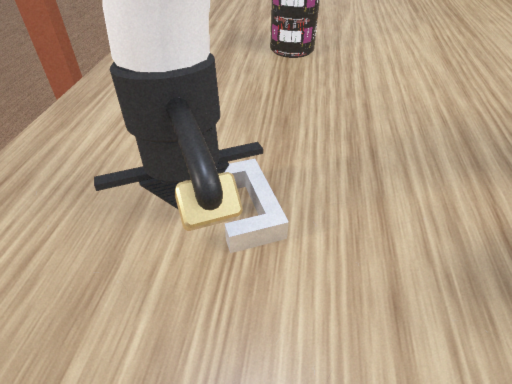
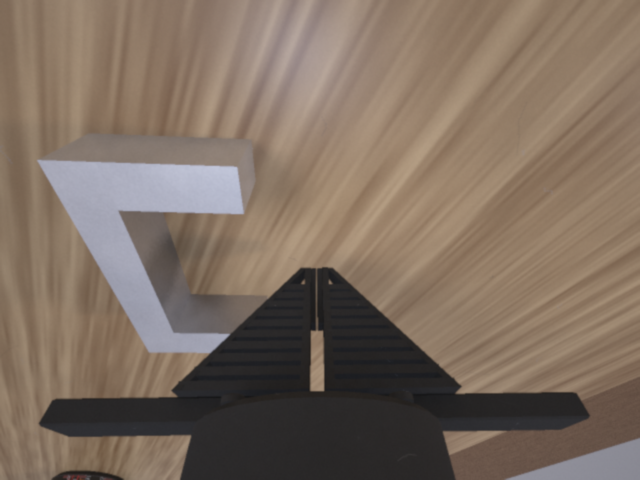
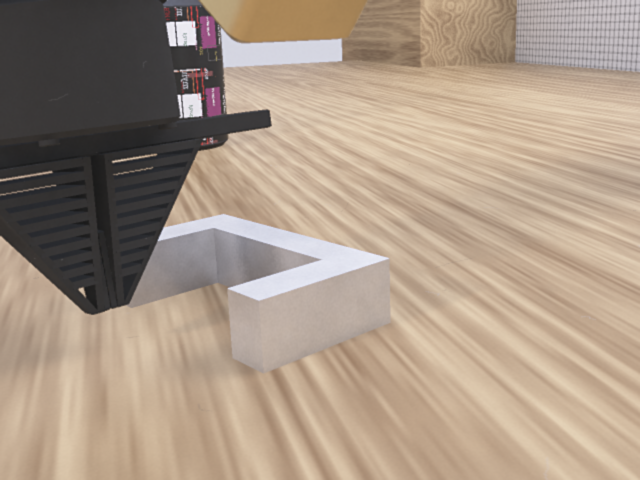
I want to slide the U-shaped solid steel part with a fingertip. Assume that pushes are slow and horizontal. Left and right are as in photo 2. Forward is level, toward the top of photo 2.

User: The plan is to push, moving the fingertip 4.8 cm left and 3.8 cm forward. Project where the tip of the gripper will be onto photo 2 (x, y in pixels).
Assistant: (151, 180)

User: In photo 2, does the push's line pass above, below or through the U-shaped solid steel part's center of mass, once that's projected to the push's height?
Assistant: Above it

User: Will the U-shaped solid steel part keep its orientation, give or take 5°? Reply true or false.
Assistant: false
